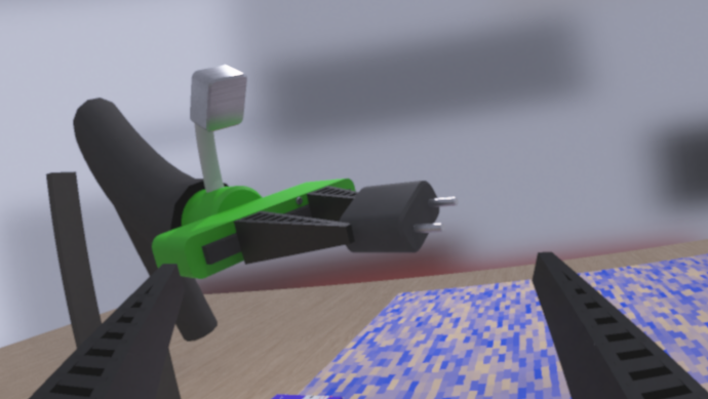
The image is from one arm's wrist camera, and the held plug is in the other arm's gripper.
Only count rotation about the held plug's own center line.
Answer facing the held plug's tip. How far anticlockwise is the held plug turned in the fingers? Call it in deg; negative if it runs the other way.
25
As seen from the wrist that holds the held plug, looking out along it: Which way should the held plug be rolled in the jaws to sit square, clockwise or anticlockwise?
anticlockwise
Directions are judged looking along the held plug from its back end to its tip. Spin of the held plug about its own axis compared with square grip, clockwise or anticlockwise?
clockwise
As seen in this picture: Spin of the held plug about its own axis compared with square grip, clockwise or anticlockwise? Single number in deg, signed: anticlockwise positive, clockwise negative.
25
